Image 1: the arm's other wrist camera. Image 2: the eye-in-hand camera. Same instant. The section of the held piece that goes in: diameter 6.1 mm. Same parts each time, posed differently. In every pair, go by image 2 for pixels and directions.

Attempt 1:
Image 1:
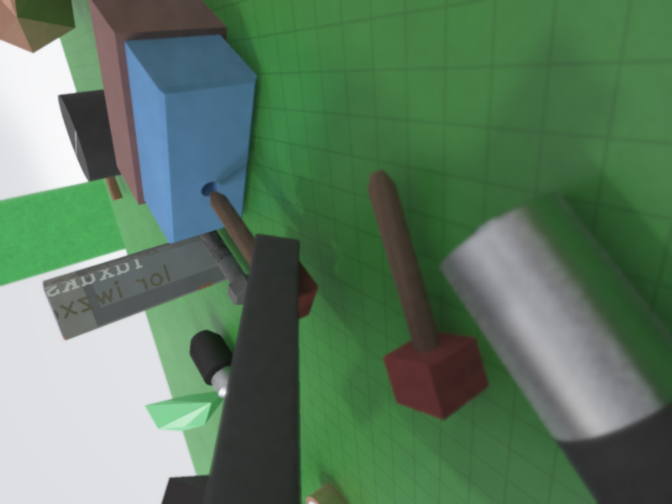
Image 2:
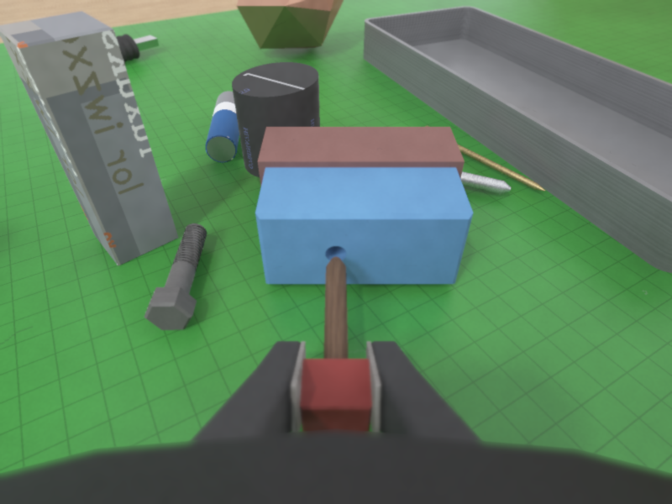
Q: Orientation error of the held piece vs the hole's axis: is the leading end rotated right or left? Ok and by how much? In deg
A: 0.0 deg
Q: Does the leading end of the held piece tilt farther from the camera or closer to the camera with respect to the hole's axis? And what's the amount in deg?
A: 0.0 deg
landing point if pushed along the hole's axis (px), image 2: (336, 254)

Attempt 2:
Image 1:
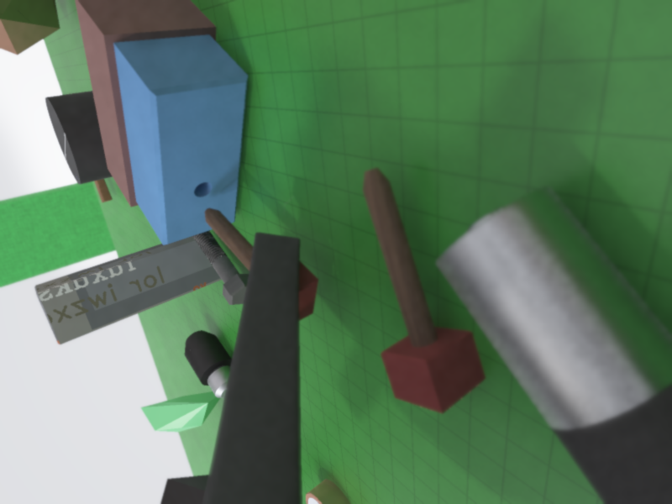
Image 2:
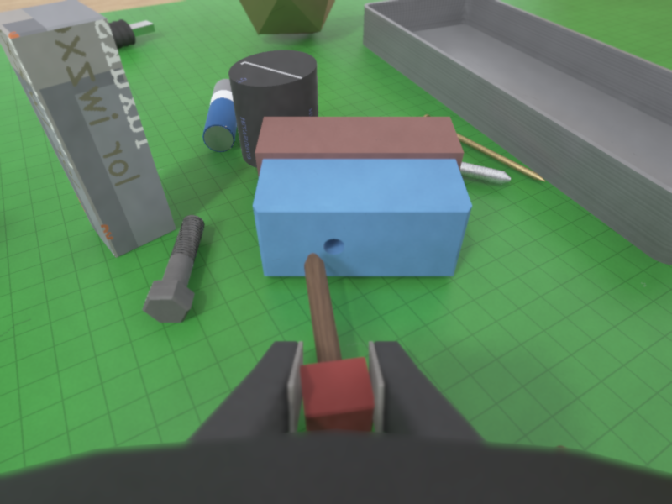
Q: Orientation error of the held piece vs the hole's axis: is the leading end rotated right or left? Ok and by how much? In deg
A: left, 8.8 deg
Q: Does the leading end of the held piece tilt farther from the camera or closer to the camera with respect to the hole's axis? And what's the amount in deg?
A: closer, 1.3 deg
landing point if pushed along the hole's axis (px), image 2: (313, 246)

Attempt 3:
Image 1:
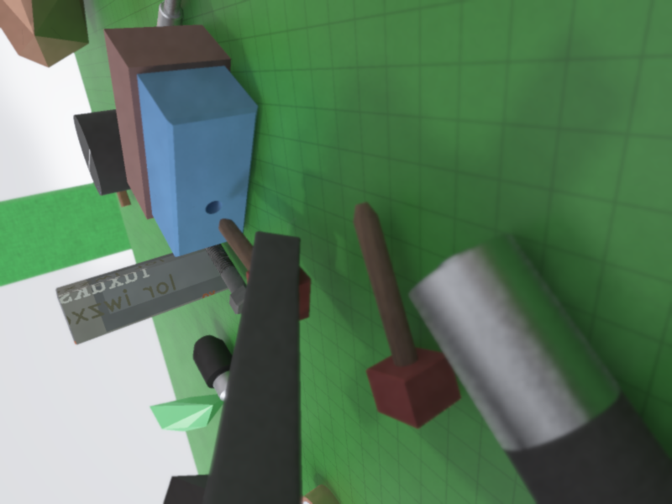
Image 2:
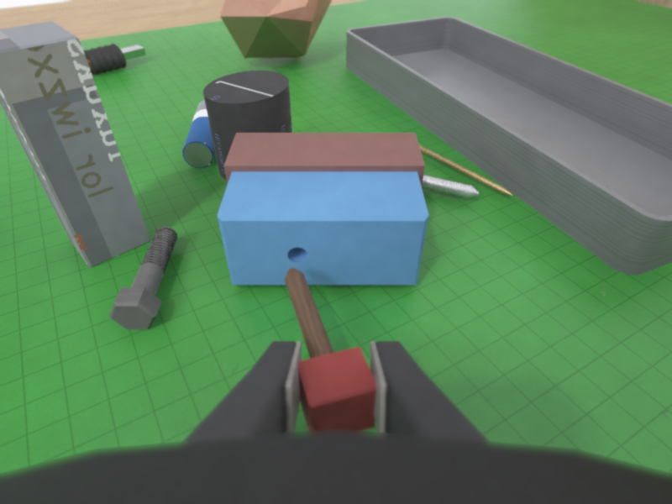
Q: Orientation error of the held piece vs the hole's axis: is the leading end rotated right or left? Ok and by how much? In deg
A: left, 16.3 deg
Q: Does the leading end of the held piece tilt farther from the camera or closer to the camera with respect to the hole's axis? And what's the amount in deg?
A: farther, 6.6 deg
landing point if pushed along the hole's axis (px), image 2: (293, 257)

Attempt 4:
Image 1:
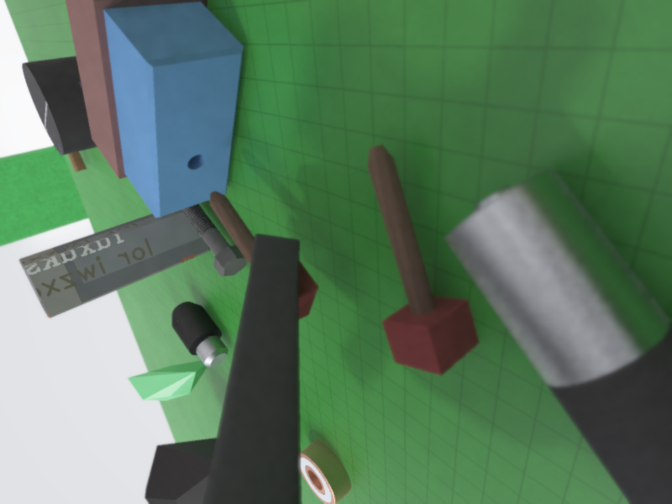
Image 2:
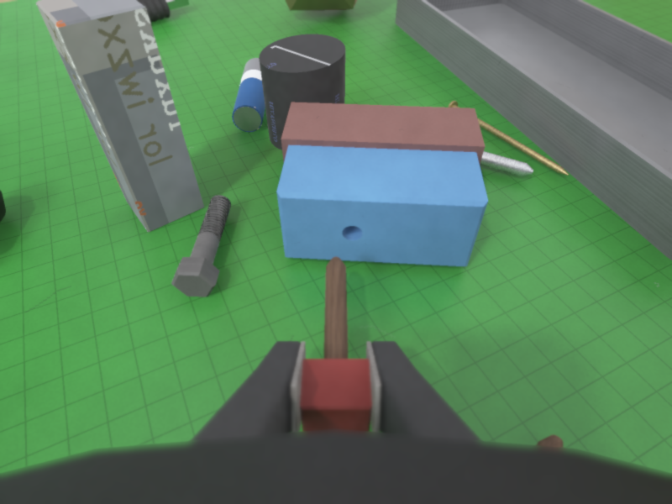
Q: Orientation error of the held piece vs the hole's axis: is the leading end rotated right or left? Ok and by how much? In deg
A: left, 3.9 deg
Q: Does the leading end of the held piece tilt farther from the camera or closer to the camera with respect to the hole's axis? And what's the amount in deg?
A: farther, 5.3 deg
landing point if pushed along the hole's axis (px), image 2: (338, 232)

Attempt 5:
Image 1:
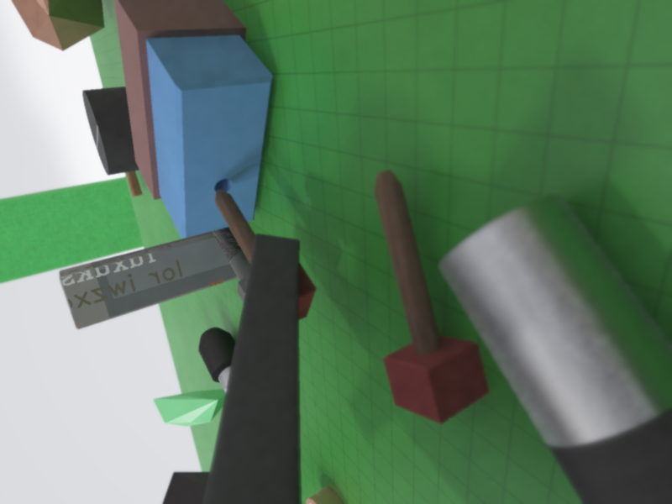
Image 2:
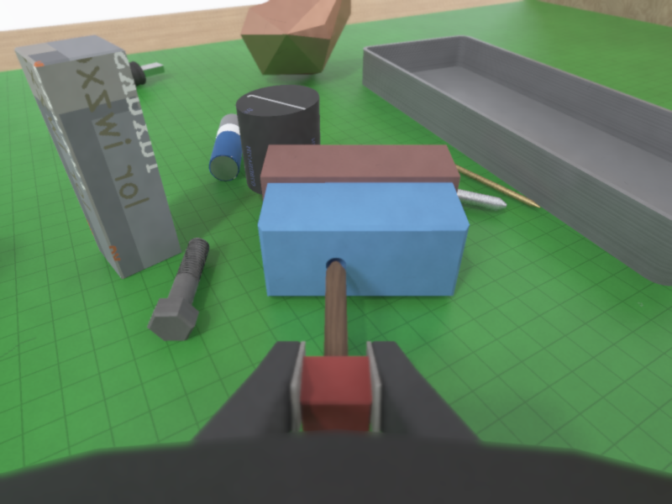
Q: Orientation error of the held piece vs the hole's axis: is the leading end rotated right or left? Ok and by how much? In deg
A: 0.0 deg
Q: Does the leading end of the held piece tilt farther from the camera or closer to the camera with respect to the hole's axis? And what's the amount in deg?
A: 0.0 deg
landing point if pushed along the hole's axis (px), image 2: (335, 259)

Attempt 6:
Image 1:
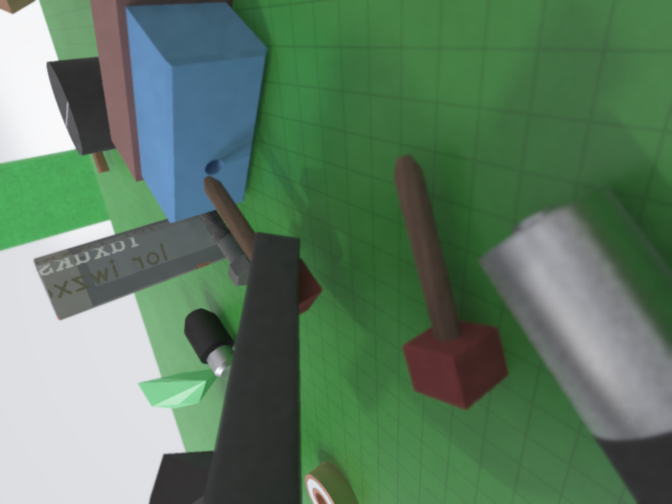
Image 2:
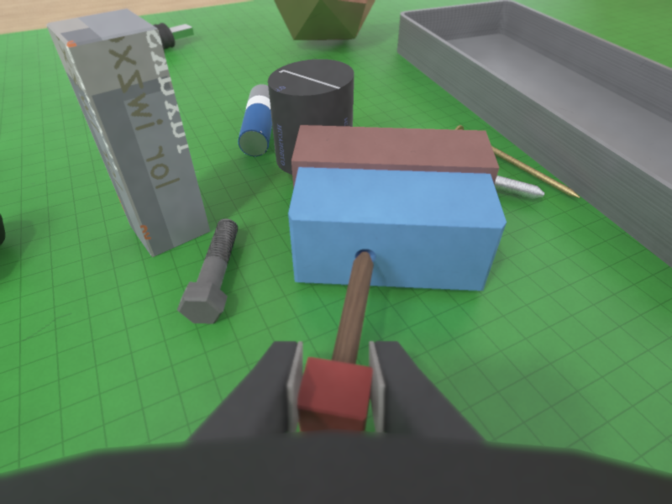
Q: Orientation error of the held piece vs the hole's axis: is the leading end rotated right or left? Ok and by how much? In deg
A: right, 7.4 deg
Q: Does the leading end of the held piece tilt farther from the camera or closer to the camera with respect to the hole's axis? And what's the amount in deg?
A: closer, 2.9 deg
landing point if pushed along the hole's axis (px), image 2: (365, 246)
